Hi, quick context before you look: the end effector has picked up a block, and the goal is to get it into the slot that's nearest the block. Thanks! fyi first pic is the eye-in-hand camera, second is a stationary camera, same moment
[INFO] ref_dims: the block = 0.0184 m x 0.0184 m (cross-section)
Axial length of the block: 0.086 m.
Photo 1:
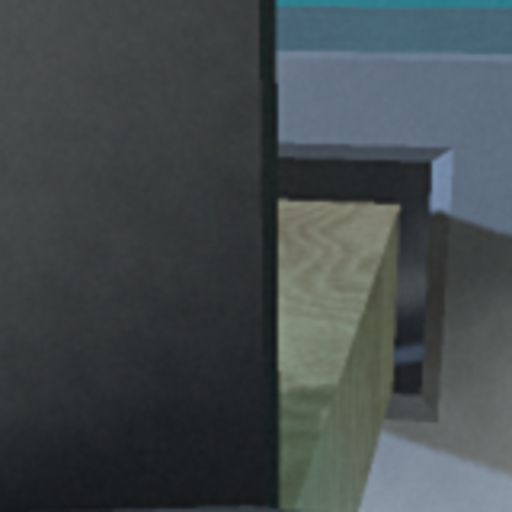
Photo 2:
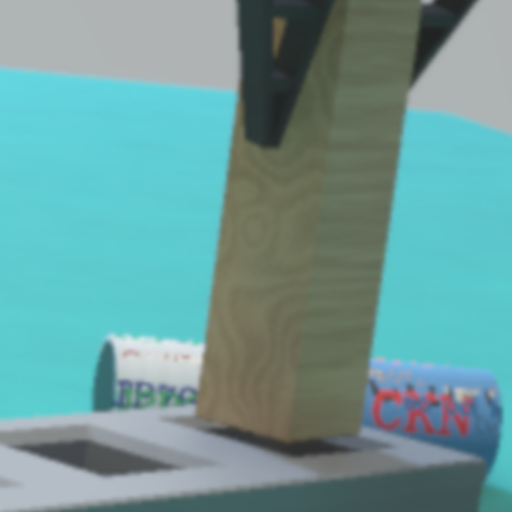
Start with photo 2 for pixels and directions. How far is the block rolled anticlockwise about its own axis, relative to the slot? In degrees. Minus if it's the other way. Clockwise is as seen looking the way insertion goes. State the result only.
0
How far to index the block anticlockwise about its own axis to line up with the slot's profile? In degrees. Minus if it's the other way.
0
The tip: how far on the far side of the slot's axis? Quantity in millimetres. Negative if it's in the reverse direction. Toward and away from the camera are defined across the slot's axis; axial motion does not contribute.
-0.4
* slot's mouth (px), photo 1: (301, 285)
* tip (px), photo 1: (299, 294)
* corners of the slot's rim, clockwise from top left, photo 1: (177, 160), (430, 168), (419, 404), (186, 389)
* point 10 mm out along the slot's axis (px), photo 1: (283, 326)
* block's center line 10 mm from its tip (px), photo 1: (280, 336)
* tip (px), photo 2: (276, 426)
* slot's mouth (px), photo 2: (277, 432)
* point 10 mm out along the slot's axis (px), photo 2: (286, 371)
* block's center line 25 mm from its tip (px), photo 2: (298, 271)
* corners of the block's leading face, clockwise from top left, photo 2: (194, 416), (266, 410), (360, 435), (287, 443)
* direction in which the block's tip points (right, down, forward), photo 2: [-0.09, 0.98, 0.16]
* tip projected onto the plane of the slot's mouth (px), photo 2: (275, 432)
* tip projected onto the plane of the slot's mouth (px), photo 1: (301, 289)
